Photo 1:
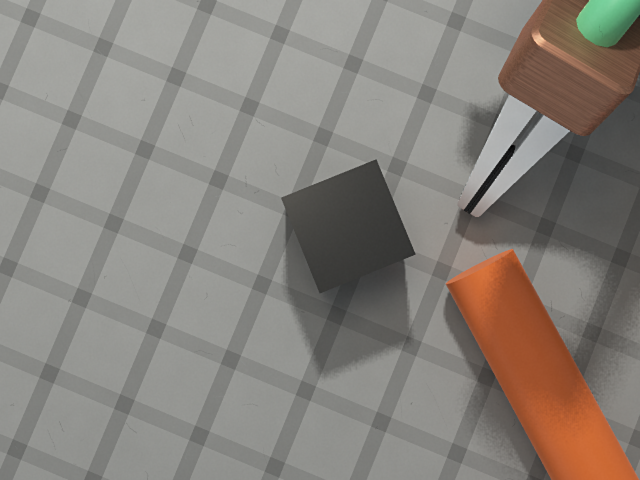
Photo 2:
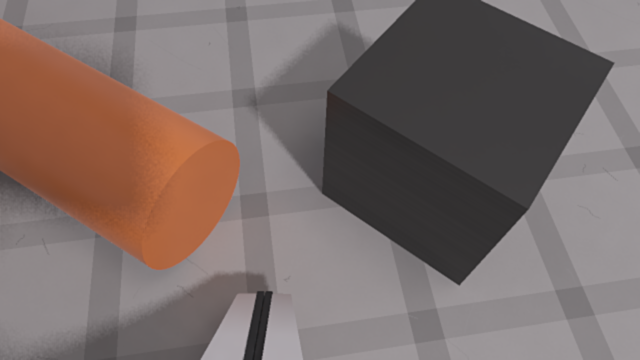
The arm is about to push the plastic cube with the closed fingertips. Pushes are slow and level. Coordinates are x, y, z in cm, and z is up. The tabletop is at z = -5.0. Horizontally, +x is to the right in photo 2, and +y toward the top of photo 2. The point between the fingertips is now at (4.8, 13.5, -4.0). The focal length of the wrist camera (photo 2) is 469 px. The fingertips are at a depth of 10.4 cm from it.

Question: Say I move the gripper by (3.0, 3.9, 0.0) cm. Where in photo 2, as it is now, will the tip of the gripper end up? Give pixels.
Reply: (389, 158)

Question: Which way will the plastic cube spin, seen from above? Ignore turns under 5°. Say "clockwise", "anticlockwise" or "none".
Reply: clockwise
